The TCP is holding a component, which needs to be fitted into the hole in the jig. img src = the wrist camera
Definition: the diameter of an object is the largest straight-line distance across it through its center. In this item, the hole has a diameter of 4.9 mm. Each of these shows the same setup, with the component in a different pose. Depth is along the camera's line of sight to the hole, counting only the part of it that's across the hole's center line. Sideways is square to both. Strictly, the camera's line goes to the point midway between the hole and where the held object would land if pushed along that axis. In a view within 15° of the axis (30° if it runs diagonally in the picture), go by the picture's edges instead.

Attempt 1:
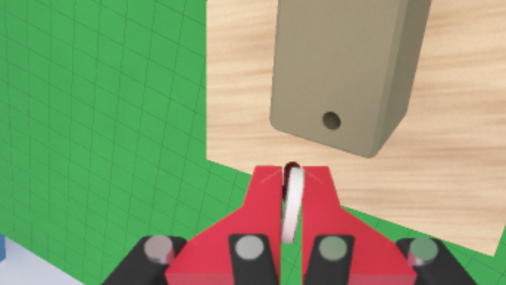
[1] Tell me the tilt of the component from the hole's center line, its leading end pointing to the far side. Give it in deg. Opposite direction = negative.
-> 26.1
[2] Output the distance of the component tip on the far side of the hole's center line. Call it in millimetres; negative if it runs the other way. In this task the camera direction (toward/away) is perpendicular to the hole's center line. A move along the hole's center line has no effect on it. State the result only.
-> 1.4
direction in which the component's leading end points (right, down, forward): [-0.01, -0.35, 0.94]

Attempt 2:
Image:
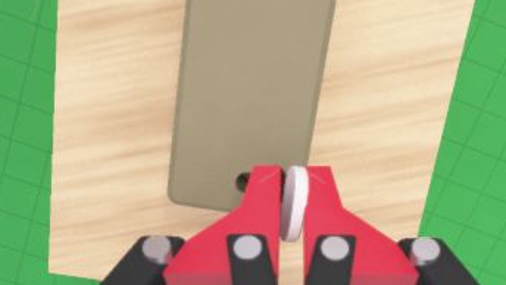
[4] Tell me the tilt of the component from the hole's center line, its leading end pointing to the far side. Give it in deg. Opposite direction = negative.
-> 2.6
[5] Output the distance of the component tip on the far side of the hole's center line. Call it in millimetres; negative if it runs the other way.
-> -3.7
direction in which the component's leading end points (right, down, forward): [-0.19, -0.30, 0.93]

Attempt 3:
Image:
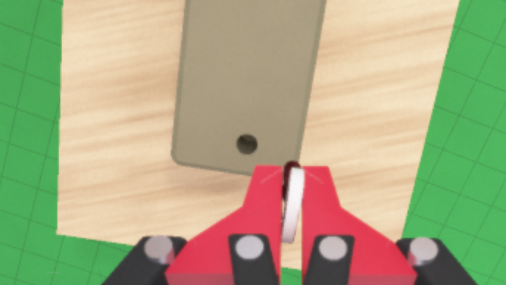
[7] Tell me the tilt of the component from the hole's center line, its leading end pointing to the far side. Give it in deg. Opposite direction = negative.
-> -0.7
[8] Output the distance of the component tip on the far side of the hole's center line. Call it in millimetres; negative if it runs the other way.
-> 1.4
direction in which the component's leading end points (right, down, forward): [0.00, -0.36, 0.93]

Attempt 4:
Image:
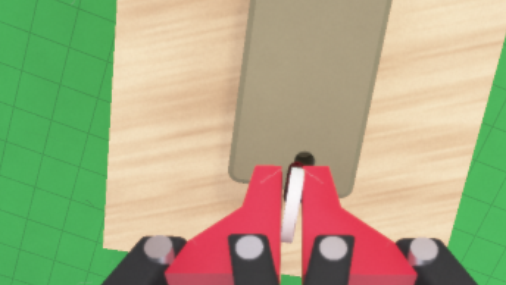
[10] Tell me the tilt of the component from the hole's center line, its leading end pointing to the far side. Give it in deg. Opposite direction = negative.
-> -0.1
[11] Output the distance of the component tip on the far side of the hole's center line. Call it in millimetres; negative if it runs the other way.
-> -0.7
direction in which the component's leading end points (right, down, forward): [0.04, -0.35, 0.94]

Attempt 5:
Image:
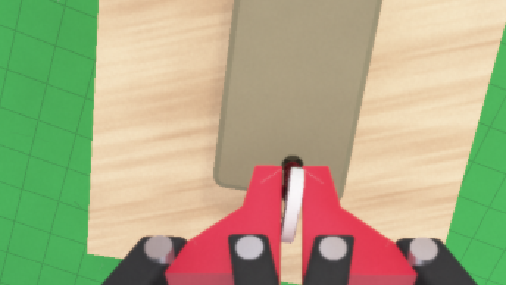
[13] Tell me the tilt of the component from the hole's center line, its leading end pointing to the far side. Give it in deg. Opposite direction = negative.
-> 0.0
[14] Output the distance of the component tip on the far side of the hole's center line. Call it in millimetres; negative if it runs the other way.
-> 0.0
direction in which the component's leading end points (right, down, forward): [-0.01, -0.35, 0.94]

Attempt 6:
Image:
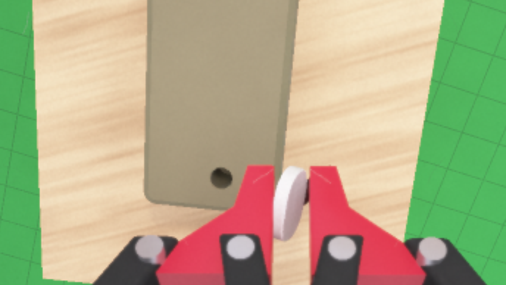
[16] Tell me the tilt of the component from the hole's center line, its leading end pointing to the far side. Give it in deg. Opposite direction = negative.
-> -4.9
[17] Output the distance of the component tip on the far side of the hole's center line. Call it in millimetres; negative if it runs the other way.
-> -6.9
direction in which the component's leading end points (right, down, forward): [0.38, -0.29, 0.88]

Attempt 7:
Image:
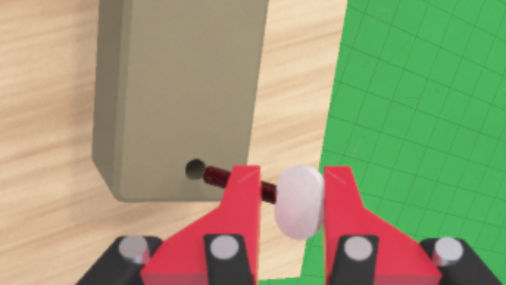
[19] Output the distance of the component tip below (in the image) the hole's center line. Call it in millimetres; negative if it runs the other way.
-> -1.8
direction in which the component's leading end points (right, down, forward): [-0.83, -0.26, 0.50]
